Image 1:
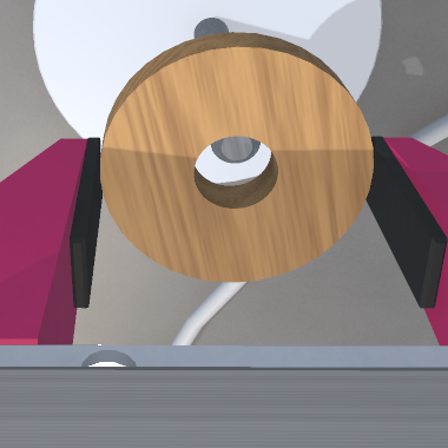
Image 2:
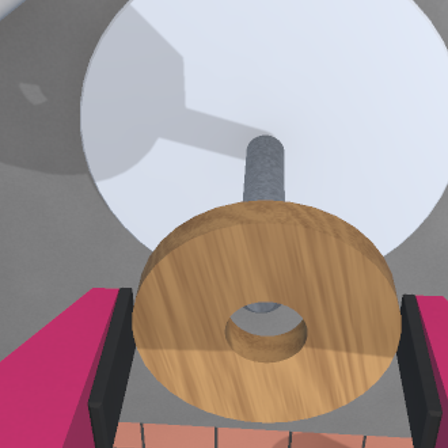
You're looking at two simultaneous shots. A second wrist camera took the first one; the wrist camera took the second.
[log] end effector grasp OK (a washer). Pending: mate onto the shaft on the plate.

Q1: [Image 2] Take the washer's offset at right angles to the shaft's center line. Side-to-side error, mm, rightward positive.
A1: 1.1 mm
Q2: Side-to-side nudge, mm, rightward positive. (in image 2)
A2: -1.1 mm
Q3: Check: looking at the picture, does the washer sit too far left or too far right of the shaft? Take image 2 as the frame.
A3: Too far right
